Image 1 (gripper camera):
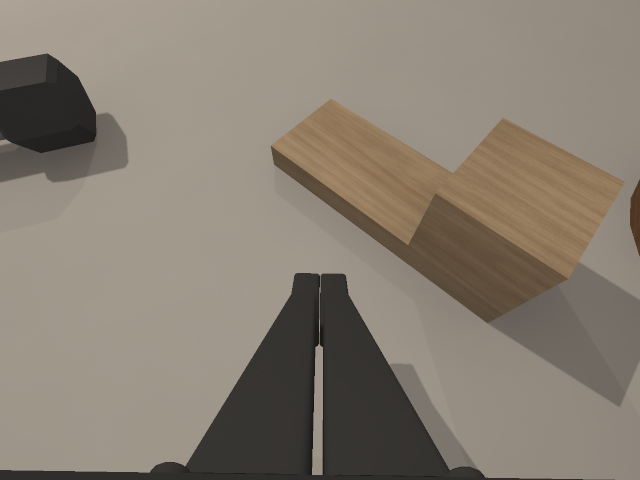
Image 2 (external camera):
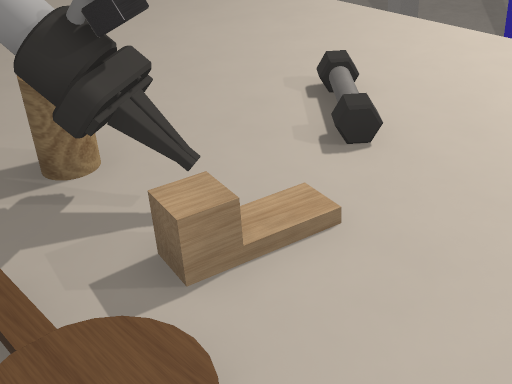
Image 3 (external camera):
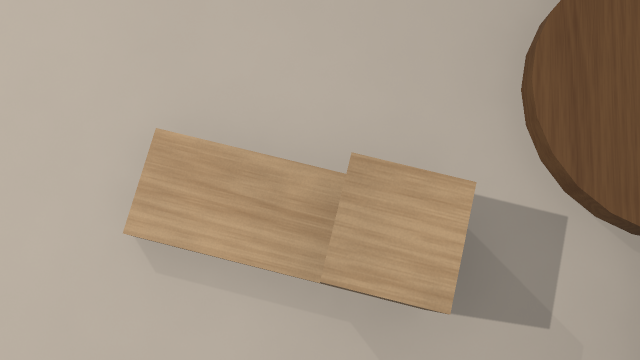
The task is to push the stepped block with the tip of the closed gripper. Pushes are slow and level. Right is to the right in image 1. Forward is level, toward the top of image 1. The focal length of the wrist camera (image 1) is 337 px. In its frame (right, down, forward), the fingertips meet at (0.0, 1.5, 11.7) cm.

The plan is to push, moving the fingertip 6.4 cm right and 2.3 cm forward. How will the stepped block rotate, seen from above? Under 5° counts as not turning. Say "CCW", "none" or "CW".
CCW

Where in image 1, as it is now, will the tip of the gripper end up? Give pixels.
(487, 225)

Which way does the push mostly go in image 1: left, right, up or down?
right

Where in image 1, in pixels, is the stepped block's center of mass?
(442, 205)

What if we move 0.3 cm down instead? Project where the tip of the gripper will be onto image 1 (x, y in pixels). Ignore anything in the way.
(320, 286)

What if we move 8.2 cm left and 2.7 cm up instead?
(22, 248)

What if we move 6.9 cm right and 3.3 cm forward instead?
(494, 205)
